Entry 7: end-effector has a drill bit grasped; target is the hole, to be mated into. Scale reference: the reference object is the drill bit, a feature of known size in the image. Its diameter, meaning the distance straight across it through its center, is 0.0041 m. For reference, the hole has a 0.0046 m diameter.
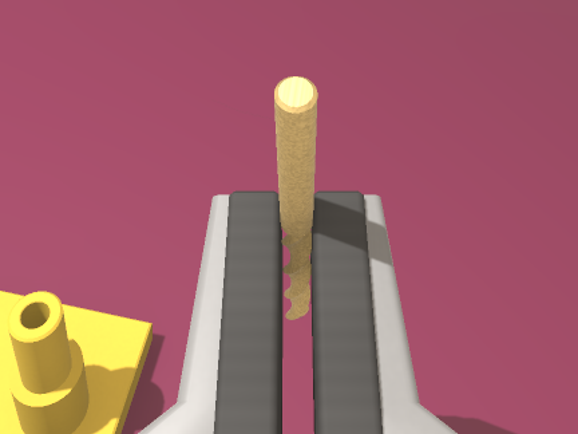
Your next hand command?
Tilt the drill bit's rear end 8° to the right and 13° further from the camera, pivoting on its leading end. Move the drill bit 43 mm to the left and 7 mm further from the camera. Then guide it straight in.

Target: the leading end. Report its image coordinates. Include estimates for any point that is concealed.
(297, 312)

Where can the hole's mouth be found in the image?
(35, 314)

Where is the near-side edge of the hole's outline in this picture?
(33, 328)

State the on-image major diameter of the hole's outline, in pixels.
32 px

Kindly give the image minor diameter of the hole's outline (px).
24 px

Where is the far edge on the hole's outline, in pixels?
(37, 301)

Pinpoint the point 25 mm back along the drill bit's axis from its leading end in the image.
(296, 254)

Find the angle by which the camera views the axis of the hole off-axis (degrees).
32°

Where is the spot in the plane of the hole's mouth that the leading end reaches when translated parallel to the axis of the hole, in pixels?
(294, 327)

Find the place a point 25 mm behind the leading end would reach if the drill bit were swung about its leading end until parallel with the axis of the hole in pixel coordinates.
(313, 214)
